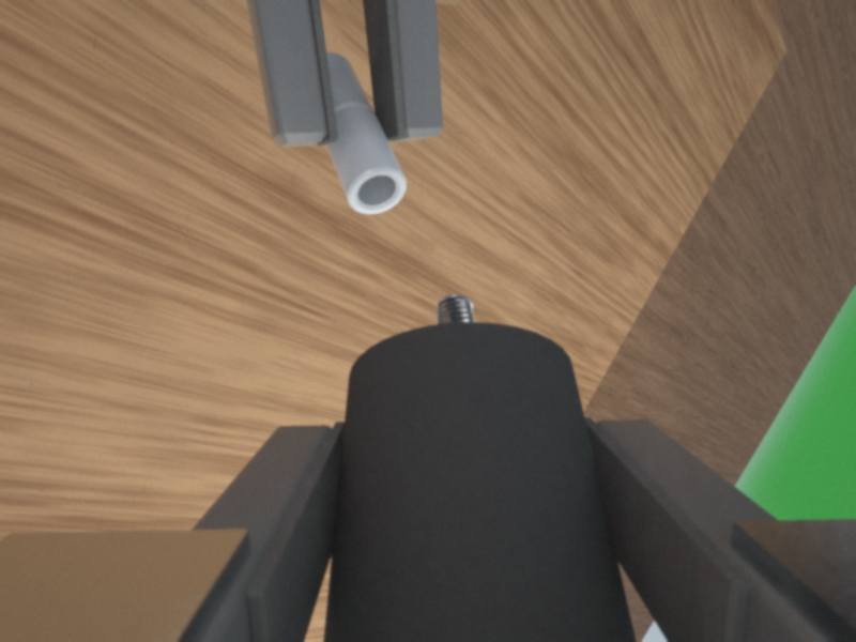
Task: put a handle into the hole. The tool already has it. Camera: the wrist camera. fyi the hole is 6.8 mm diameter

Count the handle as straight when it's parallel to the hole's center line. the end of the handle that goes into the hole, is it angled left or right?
right
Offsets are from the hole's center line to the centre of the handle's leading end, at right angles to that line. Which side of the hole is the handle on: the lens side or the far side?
the far side
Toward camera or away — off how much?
7.4 mm away from the camera.
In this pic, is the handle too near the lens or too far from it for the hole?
Too far
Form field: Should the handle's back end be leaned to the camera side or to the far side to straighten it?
The back end should be leaned 14° to the far side.
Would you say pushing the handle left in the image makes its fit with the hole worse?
No
